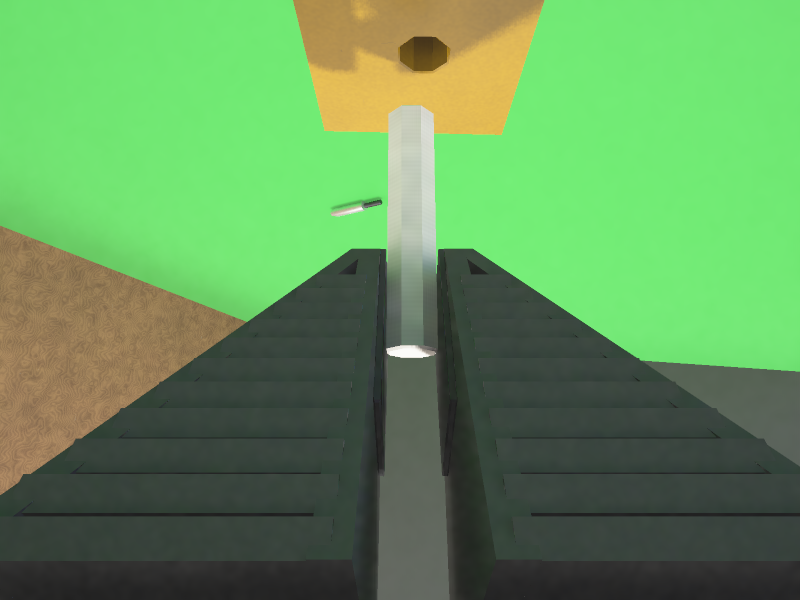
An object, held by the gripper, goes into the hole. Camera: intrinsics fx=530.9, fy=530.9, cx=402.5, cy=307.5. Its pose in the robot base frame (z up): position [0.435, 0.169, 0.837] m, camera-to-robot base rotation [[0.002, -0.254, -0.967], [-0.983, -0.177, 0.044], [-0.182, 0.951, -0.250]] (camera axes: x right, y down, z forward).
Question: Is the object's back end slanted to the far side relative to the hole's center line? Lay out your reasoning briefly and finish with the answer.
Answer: If it were straight, the object would be seen about 56° from end-on
It's seen about 54° from end-on
Its back end leans 56 - 54 = 2° to the near side, so its tip points to the far side
So: No

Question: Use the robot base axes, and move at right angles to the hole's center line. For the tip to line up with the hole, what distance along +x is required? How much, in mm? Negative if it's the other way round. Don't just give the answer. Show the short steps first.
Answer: Move right ≈ 2.0 mm, along [0.02, -0.99, -0.16]
Move to the far side ≈ 1.6 mm, along [-1.00, -0.02, 0.00]
x: 2.0 × 0.02 + 1.6 × -1.0 = -1.6 mm
So: -1.6

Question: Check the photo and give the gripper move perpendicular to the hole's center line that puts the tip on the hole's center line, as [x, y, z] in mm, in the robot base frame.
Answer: [-1.6, -2.0, -0.3]

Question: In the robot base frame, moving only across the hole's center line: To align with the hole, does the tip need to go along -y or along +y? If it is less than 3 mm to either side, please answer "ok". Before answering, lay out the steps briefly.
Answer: Move right ≈ 2.0 mm, along [0.02, -0.99, -0.16]
Move to the far side ≈ 1.6 mm, along [-1.00, -0.02, 0.00]
y: 2.0 × -0.99 + 1.6 × -0.02 = -2.0 mm
So: ok

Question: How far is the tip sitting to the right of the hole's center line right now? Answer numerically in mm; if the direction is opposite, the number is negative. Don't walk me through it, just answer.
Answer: -2.0

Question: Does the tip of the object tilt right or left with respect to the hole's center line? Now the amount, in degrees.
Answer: 1 deg left

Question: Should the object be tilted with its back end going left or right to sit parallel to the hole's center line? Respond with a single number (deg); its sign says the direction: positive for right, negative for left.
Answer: -1

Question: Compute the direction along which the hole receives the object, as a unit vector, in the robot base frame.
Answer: [0.00, 0.16, -0.99]

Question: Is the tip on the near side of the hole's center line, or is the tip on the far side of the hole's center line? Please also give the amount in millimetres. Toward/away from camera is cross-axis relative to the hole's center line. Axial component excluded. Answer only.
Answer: 1.6 mm to the near side

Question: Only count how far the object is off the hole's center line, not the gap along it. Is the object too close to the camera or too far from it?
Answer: Too close
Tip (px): [410, 117]
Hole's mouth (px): [423, 55]
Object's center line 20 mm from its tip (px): [411, 230]
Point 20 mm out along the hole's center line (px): [422, 160]
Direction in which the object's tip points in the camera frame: [0.00, -0.96, 0.28]
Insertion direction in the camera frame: [0.02, -0.97, 0.25]

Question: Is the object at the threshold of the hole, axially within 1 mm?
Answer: No
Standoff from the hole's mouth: 13.3 mm
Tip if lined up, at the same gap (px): [422, 123]
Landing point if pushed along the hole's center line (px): [412, 48]
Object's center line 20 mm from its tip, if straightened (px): [408, 232]
